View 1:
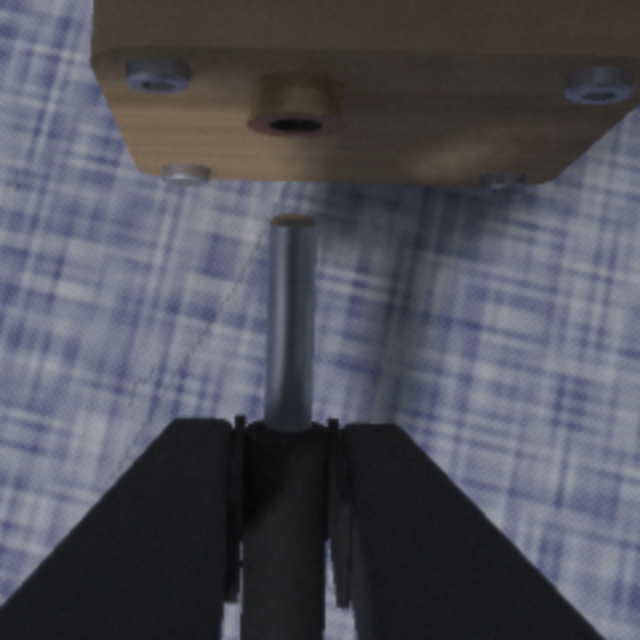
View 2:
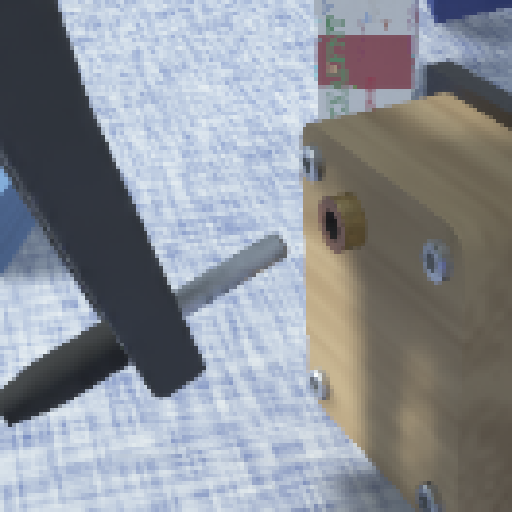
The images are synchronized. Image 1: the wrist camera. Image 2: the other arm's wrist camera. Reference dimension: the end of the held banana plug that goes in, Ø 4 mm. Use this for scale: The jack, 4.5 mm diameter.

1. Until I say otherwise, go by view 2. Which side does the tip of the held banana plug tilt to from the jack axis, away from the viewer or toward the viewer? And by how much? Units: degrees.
9° toward
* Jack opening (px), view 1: [296, 125]
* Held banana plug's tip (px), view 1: [293, 216]
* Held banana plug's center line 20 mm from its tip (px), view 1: [287, 454]
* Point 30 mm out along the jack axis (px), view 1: [289, 503]
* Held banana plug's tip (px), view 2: [282, 242]
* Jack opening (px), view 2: [331, 225]
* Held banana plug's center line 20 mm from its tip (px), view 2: [158, 317]
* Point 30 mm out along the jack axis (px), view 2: [127, 276]
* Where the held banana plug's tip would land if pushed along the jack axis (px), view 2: [331, 230]
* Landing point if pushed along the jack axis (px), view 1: [295, 127]
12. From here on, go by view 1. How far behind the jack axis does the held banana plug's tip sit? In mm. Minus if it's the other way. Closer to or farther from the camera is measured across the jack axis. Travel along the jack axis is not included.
0.7
